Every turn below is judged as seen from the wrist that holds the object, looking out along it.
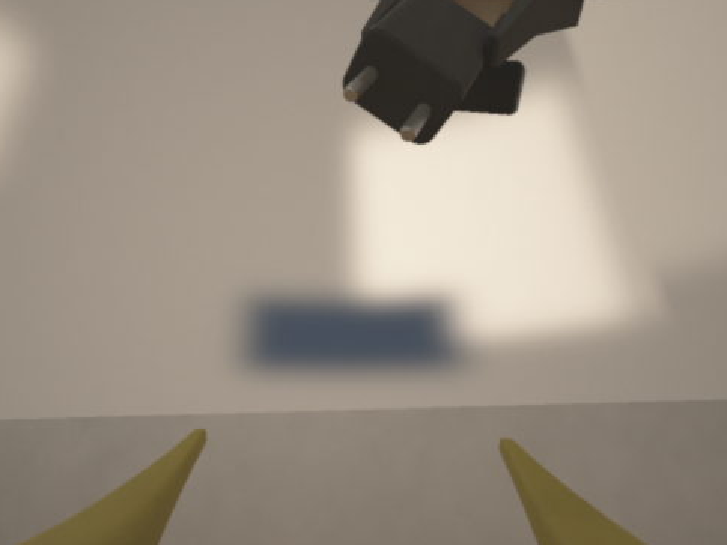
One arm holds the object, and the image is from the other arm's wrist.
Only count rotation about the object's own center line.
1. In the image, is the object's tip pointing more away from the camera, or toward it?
toward
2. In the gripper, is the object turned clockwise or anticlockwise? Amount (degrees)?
31° anticlockwise
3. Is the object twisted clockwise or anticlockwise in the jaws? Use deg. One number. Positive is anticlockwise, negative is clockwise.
31
